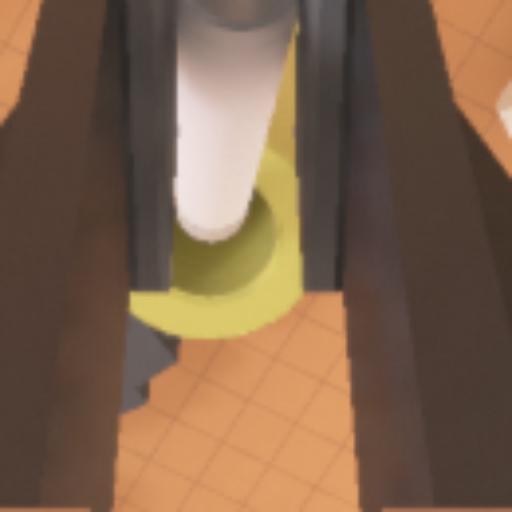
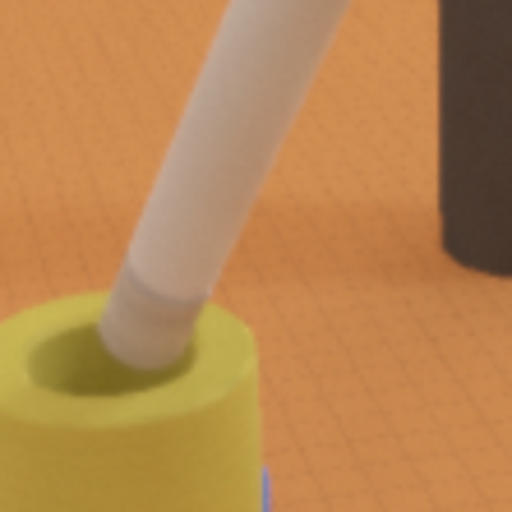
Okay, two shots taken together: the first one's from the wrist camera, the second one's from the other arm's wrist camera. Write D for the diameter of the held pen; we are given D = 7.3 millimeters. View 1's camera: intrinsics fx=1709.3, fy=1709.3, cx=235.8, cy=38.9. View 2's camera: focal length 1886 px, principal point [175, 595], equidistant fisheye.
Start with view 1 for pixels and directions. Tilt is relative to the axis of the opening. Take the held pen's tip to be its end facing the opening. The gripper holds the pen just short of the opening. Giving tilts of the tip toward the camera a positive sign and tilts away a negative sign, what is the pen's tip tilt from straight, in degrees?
-33°
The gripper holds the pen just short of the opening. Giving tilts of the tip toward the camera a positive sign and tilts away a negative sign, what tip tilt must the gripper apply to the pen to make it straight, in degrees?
+33°
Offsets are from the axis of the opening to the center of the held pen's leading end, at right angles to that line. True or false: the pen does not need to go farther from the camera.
False
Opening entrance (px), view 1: [208, 237]
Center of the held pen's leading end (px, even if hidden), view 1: [211, 207]
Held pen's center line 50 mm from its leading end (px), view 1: [222, 111]
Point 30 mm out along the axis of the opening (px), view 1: [203, 380]
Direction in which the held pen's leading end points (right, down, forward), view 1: [-0.03, 0.24, 0.97]
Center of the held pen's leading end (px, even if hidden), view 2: [139, 338]
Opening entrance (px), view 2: [110, 351]
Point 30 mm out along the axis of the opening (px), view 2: [80, 13]
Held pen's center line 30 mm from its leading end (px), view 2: [247, 95]
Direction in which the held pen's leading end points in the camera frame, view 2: [-0.27, 0.46, 0.85]
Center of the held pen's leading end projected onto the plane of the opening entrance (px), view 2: [142, 371]
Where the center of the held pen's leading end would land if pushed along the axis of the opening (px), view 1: [211, 195]
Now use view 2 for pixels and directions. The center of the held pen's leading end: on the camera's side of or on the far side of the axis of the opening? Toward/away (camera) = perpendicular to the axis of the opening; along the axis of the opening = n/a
Camera's side
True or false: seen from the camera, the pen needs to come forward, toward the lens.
False
